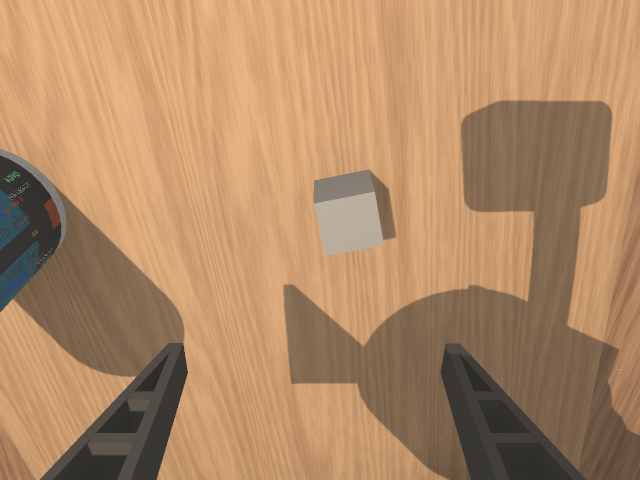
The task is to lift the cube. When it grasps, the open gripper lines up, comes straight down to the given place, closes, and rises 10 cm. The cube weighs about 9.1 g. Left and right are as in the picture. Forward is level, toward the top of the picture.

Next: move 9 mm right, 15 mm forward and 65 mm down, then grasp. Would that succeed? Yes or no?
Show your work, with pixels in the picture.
Open fingertips: [243, 208] and [432, 209]
Their height above the table: 11 mm
Way in: clear.
The fingers overlap it by 11 mm from their tips.
Width at the pads: 23 mm
Once gripped, the pads press on it head-on.
Weight: about 9.1 g
Center of mass: [347, 211], 1 mm horizontally from the middle of where it's gripped
The pads can hold that.
Answer: Yes

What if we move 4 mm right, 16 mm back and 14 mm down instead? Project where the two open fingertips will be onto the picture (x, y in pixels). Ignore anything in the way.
[214, 366] and [438, 367]

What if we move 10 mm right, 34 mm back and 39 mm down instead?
[248, 356] and [436, 356]

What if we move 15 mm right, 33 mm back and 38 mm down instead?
[260, 356] and [449, 356]

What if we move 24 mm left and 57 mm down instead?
[156, 254] and [346, 255]

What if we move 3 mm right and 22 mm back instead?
[205, 414] and [444, 414]

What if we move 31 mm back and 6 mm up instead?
[194, 451] and [435, 451]

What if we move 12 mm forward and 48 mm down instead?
[213, 237] and [416, 238]
